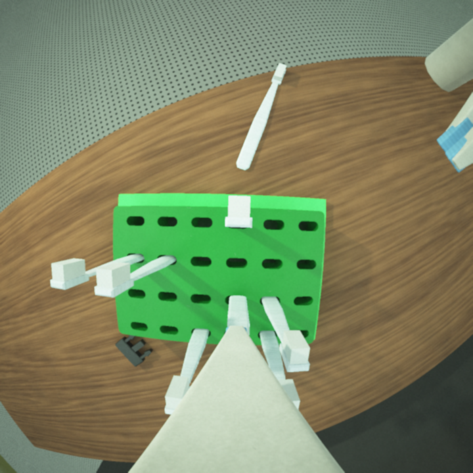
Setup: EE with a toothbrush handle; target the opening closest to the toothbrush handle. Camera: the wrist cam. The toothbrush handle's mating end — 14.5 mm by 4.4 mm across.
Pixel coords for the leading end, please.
(237, 297)
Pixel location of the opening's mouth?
(235, 300)
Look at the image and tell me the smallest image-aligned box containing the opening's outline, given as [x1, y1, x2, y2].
[225, 295, 245, 305]
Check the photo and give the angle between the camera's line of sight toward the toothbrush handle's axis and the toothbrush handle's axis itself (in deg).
18
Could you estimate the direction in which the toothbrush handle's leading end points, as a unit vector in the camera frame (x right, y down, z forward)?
[0.00, -0.05, 1.00]
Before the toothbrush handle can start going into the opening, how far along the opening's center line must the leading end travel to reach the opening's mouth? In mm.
Hard to tell from this far: about 0 to 22 mm. A closer look would settle it.
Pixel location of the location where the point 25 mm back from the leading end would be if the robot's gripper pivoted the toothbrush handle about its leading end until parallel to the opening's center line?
(238, 306)
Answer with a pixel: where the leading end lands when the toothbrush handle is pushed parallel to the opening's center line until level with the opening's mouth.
(237, 296)
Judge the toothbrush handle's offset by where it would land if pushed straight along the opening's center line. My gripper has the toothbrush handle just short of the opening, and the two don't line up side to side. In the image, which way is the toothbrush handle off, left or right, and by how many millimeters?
Right, 2.2 mm
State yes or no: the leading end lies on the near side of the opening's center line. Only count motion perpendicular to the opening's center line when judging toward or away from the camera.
Yes
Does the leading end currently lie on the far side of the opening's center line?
No
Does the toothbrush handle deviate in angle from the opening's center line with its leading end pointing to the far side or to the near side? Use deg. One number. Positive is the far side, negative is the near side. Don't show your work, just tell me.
0
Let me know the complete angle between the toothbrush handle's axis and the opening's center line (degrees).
0
